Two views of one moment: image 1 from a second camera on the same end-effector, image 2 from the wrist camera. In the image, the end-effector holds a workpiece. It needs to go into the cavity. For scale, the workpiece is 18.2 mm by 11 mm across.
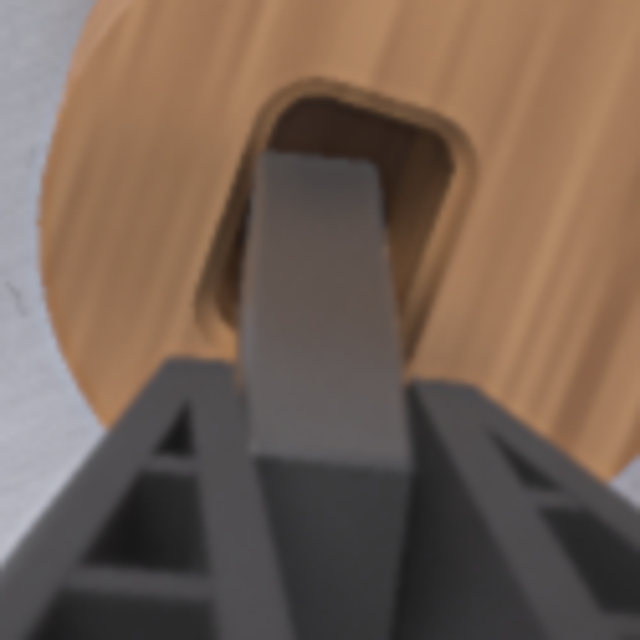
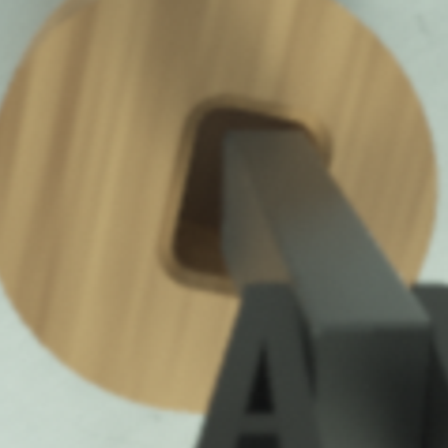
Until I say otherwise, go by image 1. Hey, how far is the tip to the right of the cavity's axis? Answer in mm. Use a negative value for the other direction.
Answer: -3

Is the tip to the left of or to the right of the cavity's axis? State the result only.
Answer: left

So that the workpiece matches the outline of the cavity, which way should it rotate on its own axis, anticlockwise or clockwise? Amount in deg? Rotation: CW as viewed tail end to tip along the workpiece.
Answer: clockwise, 12 deg

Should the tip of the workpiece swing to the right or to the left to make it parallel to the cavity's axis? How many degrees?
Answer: left, 1 deg

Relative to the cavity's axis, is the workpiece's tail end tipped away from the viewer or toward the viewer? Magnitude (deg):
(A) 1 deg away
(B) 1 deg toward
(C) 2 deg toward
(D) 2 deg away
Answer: C

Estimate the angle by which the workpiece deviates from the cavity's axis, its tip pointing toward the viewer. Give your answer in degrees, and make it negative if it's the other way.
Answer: -2
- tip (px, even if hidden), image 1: (306, 252)
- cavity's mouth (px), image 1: (334, 240)
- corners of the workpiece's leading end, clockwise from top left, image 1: (262, 155), (372, 167), (349, 347), (241, 335)
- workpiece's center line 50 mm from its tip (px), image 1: (309, 440)
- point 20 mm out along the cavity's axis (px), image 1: (345, 309)
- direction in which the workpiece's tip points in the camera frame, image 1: [0.06, -0.28, 0.96]
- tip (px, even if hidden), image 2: (262, 194)
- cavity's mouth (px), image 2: (243, 200)
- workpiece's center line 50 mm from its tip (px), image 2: (320, 315)
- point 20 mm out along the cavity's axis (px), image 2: (256, 238)
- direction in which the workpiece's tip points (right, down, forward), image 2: [-0.06, -0.40, 0.91]
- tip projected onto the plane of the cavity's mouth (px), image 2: (262, 192)
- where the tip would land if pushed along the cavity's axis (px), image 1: (306, 249)

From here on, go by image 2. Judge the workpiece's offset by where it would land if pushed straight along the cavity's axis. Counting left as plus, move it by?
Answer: 3 mm

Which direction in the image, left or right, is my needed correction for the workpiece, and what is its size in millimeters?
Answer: Left, 3 mm

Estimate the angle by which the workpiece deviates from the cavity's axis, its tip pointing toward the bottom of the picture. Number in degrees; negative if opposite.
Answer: -1
